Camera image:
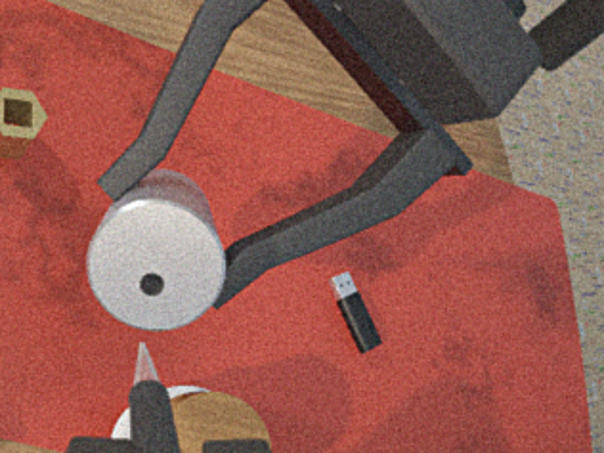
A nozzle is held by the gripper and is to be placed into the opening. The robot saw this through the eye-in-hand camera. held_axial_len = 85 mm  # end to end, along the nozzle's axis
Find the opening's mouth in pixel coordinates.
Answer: (151,284)

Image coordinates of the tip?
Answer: (142,344)

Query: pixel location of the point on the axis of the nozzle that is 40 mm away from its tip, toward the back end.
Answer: (152,422)

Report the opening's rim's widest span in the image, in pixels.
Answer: 25 px

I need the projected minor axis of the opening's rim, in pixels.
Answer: 24 px

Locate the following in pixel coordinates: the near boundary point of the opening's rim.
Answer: (153,272)

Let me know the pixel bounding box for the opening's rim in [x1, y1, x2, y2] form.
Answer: [139, 272, 164, 296]

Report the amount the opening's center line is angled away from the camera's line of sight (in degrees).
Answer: 16 deg

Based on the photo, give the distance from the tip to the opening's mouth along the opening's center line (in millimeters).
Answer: 36.9 mm

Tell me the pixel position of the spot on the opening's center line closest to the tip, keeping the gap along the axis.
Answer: (146,329)

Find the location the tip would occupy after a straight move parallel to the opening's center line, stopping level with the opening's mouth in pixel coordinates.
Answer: (148,297)

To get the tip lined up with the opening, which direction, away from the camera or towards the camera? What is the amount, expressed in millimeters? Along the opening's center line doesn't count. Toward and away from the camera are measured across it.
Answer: towards, 3.8 mm

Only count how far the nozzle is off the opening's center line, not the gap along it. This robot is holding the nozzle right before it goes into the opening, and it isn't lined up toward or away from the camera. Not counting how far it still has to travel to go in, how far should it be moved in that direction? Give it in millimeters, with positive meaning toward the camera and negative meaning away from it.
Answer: +3.8 mm

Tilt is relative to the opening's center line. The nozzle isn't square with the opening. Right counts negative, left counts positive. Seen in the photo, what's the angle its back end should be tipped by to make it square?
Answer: 4°

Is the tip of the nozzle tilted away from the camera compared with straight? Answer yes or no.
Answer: yes

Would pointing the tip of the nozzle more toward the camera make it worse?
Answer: No
